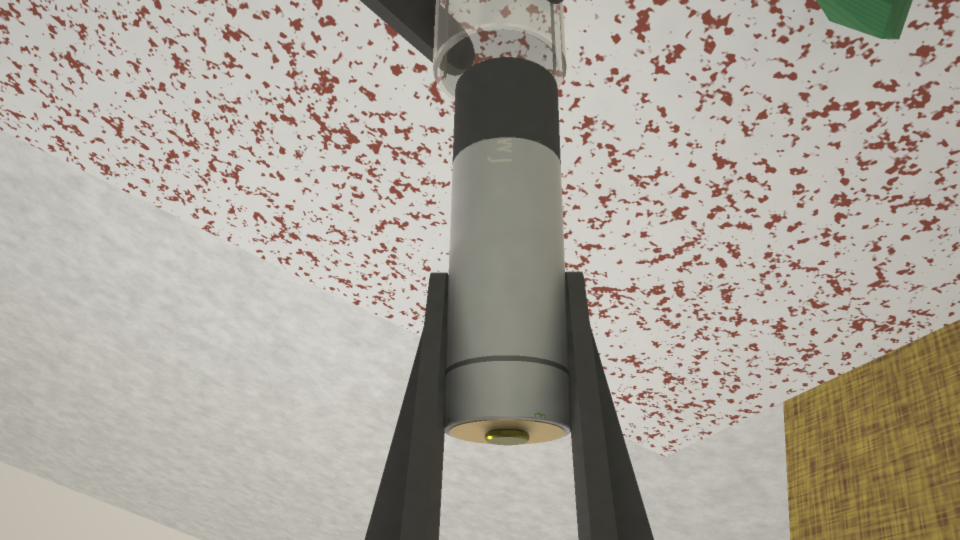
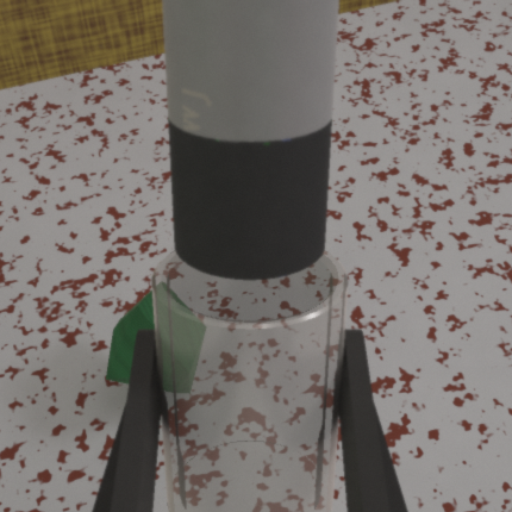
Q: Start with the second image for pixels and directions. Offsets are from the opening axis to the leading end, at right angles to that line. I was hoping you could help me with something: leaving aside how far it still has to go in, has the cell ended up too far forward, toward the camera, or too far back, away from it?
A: back
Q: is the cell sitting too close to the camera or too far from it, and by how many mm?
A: too far from the camera, 1.9 mm
